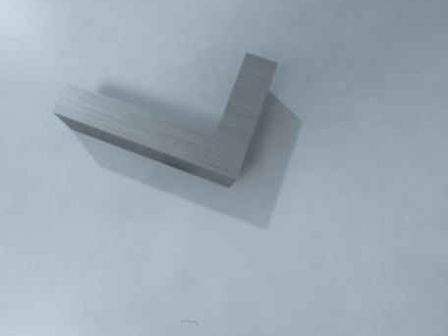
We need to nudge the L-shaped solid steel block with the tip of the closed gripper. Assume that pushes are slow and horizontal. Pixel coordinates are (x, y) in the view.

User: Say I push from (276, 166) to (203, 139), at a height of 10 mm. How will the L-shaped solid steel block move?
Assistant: It slides along with almost no turn.
